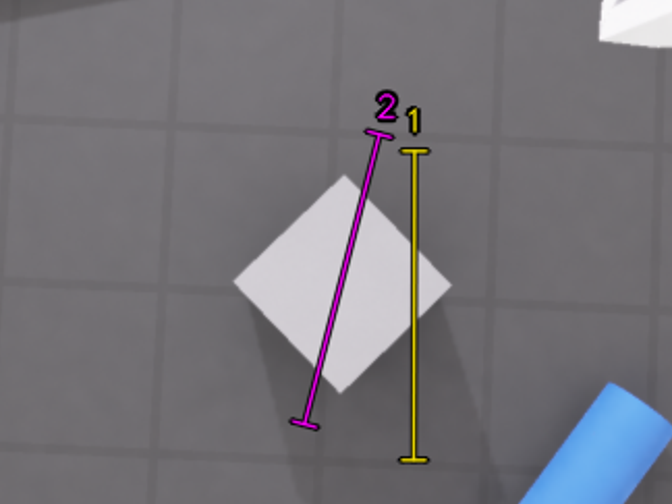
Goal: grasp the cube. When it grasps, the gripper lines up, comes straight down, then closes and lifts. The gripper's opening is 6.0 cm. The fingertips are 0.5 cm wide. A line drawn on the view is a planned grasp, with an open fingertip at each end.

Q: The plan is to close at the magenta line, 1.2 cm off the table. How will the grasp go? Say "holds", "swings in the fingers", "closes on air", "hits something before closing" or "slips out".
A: holds
